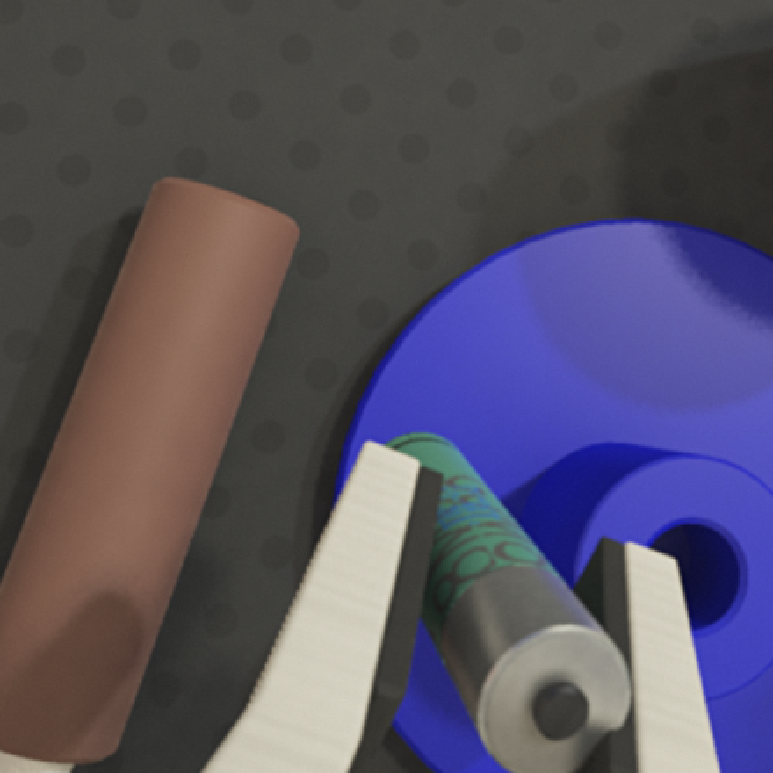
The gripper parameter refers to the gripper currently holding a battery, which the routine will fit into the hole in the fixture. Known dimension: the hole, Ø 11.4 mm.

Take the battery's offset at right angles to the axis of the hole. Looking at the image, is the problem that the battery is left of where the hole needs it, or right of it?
It's left of it.
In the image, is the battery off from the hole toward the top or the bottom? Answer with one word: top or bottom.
top
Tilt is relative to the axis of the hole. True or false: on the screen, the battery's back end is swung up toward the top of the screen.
False
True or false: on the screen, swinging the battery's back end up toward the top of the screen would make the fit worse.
False
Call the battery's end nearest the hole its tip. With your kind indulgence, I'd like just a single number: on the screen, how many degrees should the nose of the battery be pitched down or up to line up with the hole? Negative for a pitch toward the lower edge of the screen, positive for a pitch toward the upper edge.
-15°
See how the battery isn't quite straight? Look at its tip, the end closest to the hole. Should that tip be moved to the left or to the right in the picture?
Right
